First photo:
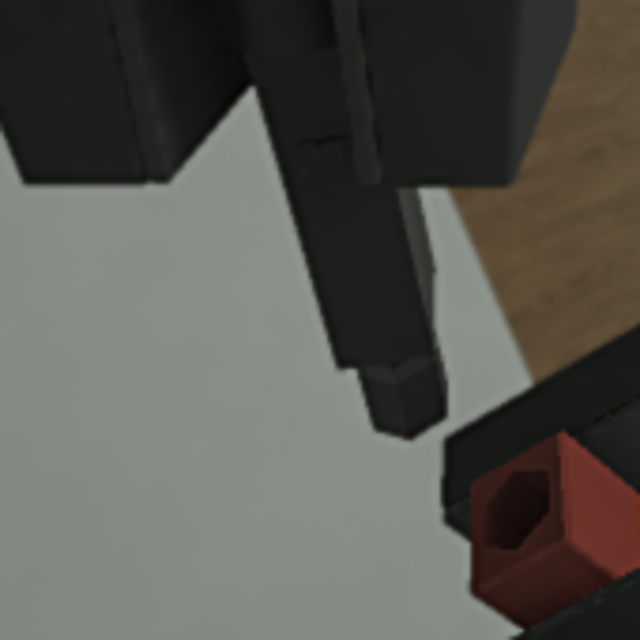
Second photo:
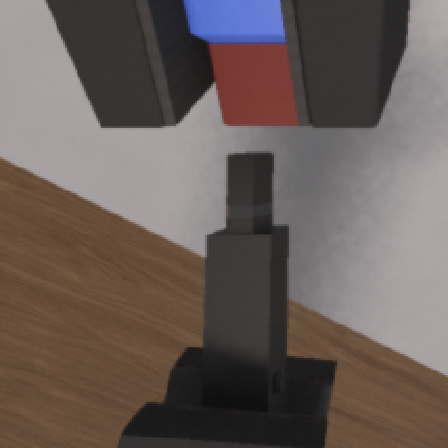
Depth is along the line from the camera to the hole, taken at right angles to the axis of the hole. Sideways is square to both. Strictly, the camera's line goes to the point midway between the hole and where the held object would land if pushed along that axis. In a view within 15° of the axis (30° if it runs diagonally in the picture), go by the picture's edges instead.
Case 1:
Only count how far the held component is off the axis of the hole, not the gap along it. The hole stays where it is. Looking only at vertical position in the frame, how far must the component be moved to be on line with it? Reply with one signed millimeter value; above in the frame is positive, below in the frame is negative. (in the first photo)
-1.1 mm

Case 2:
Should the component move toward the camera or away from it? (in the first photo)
toward

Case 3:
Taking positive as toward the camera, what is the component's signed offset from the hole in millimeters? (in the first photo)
-6.3 mm

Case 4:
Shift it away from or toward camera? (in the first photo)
Toward

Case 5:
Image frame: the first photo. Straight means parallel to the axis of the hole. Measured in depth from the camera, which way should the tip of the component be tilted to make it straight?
Toward the camera

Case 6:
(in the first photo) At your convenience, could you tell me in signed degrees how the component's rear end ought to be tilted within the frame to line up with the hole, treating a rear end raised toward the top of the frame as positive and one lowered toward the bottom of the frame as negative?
-22.2°

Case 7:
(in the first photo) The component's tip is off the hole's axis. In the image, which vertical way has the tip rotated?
Down
